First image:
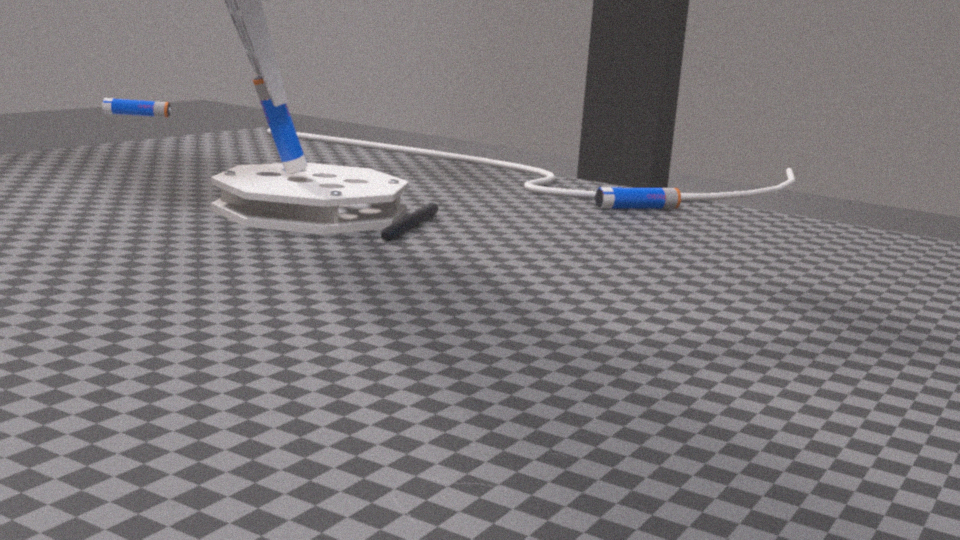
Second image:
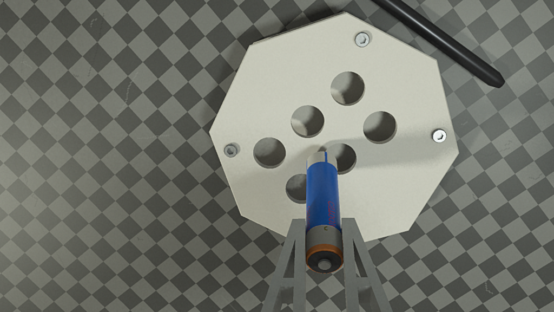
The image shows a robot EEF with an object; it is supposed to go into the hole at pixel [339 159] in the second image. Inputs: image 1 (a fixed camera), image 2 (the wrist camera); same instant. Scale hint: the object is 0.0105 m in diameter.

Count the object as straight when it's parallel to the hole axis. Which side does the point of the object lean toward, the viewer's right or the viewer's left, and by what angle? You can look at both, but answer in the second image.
The viewer's right, 2°
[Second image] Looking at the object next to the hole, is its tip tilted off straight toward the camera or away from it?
Its tip is tilted off toward the camera.
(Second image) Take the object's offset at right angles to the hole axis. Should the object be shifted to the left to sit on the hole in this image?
No
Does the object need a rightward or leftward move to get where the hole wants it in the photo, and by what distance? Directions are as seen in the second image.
Rightward, 6.5 mm
